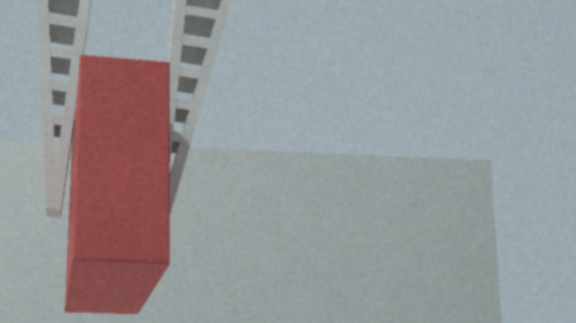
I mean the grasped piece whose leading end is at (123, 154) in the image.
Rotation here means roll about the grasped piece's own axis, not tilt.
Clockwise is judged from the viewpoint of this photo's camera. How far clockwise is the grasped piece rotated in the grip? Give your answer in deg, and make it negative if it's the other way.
-5
